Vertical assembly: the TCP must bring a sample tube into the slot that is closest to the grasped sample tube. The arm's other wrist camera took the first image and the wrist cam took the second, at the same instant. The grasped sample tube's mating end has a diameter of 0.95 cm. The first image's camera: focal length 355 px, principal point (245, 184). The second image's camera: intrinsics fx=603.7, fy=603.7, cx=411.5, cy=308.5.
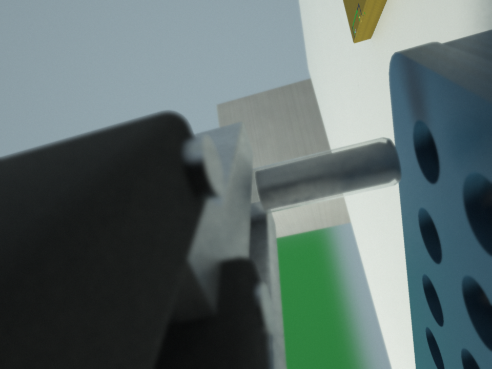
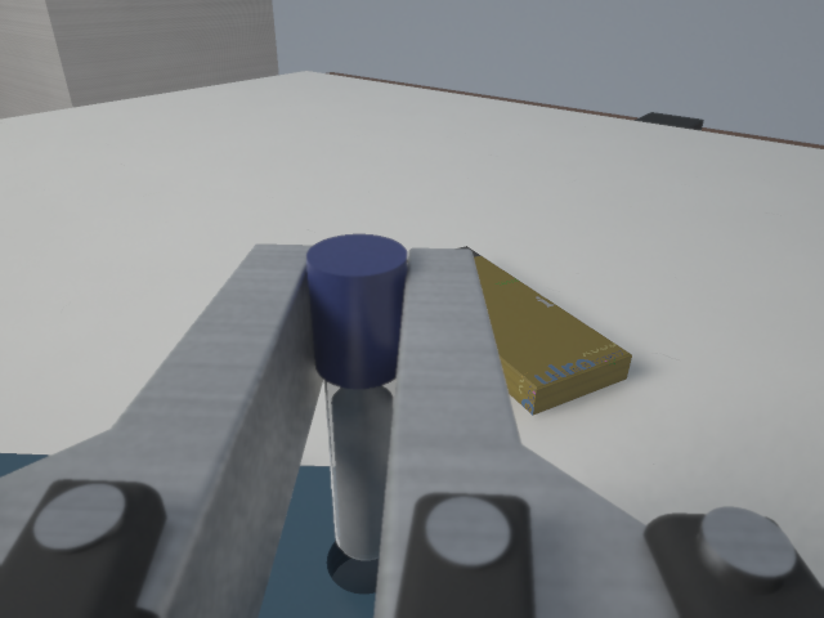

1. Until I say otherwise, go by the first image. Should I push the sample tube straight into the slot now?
Yes. It's lined up and straight, so push it straight in.
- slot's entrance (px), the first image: (425, 152)
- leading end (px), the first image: (393, 160)
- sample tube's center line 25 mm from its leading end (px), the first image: (266, 189)
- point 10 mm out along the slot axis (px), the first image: (371, 164)
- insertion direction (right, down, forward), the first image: [0.96, -0.23, -0.17]
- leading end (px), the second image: (367, 536)
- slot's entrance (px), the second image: (366, 558)
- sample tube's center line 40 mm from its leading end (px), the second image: (359, 308)
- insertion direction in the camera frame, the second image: [-0.01, 0.87, 0.50]
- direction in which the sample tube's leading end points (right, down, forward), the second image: [-0.01, 0.87, 0.50]
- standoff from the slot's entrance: 6.2 mm
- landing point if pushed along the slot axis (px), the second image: (368, 563)
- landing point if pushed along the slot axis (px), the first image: (427, 152)
